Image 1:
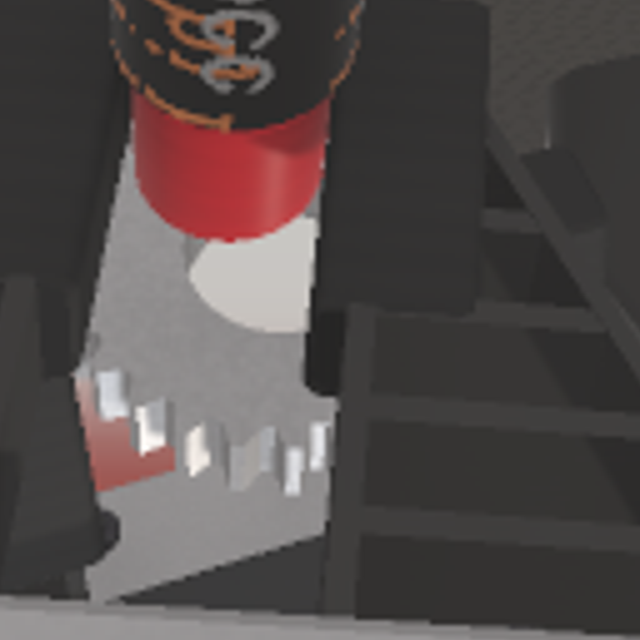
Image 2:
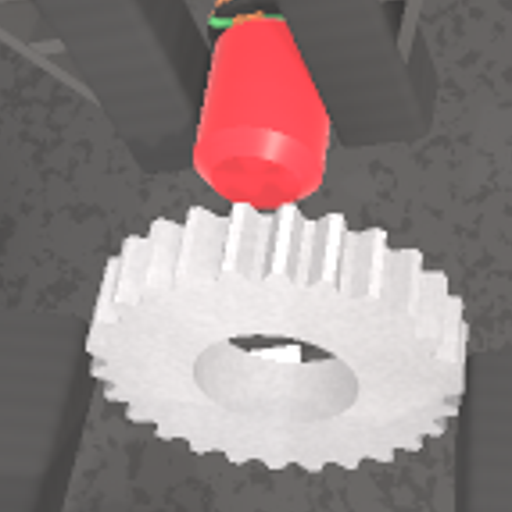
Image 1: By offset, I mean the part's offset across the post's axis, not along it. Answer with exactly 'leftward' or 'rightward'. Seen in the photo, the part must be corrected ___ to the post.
leftward
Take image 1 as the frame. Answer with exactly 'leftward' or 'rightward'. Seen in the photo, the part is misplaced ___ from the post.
rightward
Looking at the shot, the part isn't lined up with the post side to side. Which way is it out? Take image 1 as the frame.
Right
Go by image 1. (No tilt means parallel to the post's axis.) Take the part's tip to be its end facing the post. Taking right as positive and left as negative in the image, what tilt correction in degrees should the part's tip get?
1.7°
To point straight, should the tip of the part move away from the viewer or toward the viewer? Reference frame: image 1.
toward
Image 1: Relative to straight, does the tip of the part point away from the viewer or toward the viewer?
away
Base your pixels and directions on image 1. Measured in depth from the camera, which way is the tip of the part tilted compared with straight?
Away from the camera
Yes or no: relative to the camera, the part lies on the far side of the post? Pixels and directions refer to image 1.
Yes
